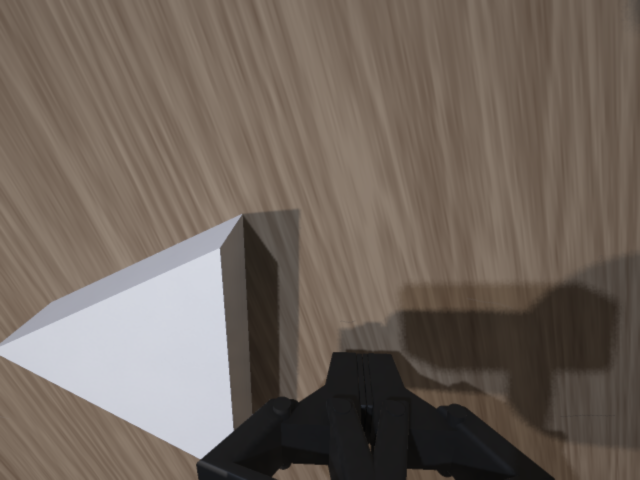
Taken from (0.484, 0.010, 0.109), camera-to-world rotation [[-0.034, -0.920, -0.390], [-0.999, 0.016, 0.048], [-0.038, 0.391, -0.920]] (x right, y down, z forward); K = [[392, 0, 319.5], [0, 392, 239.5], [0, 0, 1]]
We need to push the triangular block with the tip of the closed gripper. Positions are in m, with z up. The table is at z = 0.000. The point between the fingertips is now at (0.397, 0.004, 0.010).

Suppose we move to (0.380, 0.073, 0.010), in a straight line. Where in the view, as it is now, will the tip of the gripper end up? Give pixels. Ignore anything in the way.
(156, 410)

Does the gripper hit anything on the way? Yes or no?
Yes
